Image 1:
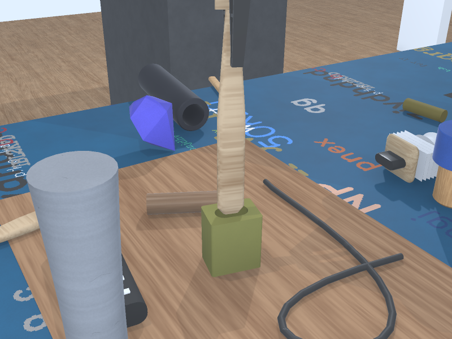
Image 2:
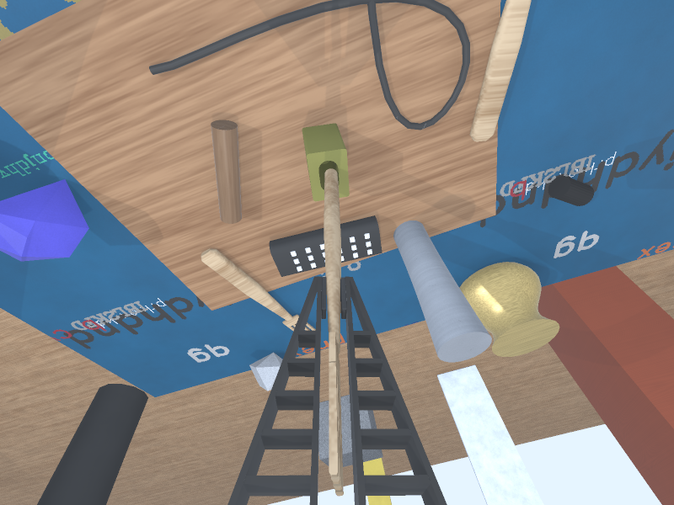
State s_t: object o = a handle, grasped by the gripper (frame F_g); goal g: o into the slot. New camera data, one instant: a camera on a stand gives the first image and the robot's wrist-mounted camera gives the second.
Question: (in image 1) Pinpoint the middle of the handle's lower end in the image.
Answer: (230, 212)
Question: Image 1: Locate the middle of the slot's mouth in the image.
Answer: (231, 211)
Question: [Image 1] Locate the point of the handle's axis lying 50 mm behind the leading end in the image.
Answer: (231, 131)
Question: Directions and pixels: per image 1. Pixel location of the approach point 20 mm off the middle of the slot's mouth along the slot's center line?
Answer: (231, 182)
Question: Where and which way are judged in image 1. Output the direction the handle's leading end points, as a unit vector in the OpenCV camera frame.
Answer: [-0.01, 0.94, 0.35]
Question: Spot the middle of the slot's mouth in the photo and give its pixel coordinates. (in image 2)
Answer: (329, 176)
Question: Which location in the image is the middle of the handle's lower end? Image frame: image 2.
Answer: (331, 178)
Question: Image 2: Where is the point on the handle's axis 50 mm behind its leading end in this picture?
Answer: (332, 228)
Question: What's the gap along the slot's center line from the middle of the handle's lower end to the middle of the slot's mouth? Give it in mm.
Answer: 0.5 mm
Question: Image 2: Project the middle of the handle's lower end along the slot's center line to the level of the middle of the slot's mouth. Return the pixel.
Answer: (331, 177)
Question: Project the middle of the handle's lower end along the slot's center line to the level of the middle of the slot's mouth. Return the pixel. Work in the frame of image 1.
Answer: (230, 212)
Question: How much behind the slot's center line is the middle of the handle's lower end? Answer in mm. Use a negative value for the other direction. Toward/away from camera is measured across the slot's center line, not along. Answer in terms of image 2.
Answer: +1.3
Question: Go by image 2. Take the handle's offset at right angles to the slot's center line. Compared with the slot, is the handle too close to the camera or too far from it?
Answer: Too far
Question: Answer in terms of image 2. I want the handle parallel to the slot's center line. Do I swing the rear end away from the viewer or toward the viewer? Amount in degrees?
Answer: away, 3 deg
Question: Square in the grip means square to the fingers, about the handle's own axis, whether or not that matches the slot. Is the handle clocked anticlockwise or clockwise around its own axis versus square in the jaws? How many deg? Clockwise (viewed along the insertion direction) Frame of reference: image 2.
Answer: anticlockwise, 7 deg
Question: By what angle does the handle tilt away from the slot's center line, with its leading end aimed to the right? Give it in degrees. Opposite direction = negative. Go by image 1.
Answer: 0
